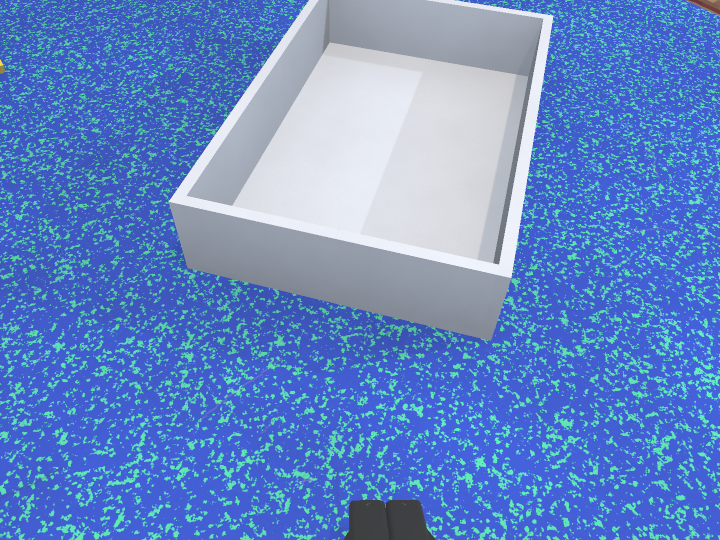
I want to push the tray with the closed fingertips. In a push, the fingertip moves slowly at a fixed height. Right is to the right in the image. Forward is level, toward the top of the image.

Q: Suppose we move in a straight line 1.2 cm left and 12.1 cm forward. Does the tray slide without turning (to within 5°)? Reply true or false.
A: false
